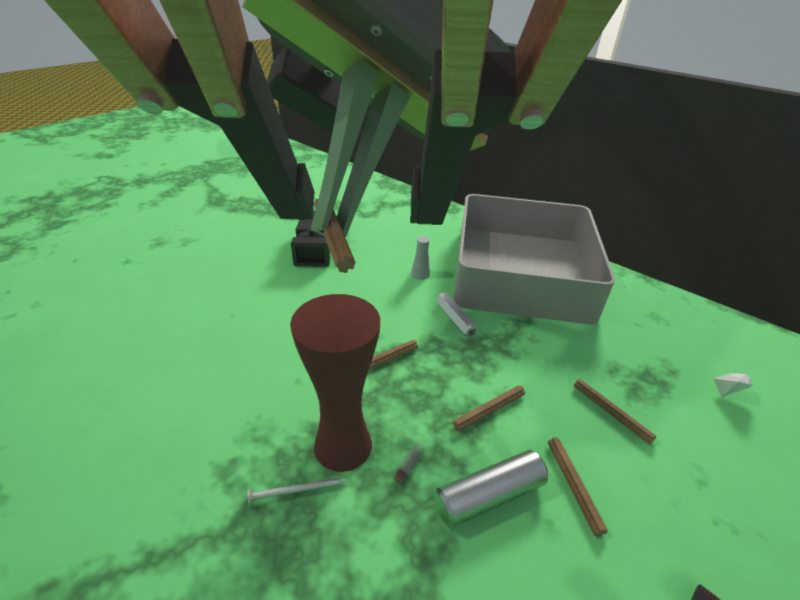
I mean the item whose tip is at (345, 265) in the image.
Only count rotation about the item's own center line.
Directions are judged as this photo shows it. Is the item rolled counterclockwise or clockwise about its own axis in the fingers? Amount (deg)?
counterclockwise, 16°
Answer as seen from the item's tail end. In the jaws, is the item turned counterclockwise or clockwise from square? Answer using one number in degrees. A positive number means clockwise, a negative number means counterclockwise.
16
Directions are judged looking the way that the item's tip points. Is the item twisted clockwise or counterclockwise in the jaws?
clockwise
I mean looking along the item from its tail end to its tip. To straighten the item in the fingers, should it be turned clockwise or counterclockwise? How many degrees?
counterclockwise, 16°
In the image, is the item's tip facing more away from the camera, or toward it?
toward
